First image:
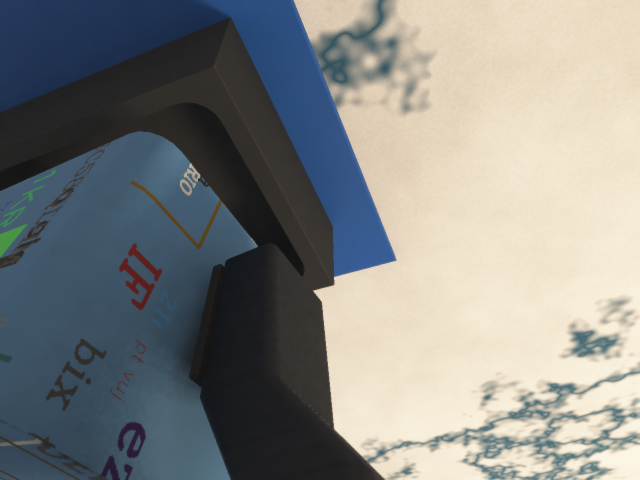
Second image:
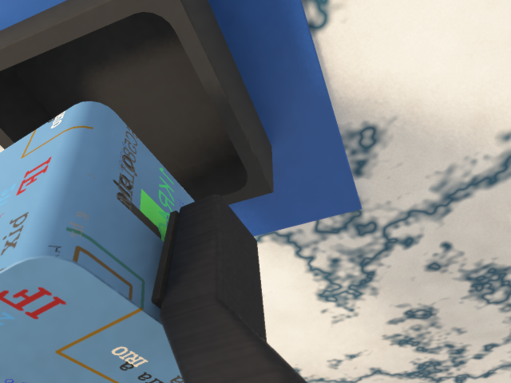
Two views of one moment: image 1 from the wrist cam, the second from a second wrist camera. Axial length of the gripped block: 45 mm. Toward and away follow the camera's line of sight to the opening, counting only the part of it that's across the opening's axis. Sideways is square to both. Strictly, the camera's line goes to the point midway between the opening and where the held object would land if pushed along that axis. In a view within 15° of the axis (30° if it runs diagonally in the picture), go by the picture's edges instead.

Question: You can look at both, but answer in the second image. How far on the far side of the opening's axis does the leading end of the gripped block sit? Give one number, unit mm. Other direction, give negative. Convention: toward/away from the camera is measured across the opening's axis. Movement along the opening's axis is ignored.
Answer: 12.0
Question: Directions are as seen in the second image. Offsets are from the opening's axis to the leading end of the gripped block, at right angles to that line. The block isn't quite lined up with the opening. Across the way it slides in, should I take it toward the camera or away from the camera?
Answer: toward
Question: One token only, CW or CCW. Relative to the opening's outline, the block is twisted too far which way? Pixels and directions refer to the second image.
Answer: CCW
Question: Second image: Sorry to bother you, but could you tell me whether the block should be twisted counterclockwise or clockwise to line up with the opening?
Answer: Clockwise
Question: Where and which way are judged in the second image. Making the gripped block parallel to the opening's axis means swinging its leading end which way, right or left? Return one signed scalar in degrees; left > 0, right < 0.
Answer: -7
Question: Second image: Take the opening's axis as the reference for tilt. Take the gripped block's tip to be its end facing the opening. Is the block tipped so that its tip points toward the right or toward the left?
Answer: Its tip points toward the left.
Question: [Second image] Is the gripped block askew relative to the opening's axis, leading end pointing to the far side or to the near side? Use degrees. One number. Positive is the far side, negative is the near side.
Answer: 8
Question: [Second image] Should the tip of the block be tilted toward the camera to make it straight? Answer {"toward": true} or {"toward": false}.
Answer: {"toward": true}
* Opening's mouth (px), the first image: [160, 233]
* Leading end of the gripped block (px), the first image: [147, 279]
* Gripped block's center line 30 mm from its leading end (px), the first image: [73, 416]
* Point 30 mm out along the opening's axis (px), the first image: [129, 327]
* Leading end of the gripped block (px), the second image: [86, 232]
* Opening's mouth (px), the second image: [122, 141]
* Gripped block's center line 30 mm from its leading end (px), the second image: [65, 332]
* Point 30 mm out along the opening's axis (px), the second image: [91, 214]
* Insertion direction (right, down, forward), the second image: [0.00, -0.67, 0.74]
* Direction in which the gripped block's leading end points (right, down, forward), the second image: [-0.17, -0.62, 0.77]
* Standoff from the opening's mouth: 26.1 mm
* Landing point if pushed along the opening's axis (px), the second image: [112, 170]
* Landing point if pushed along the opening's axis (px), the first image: [173, 200]
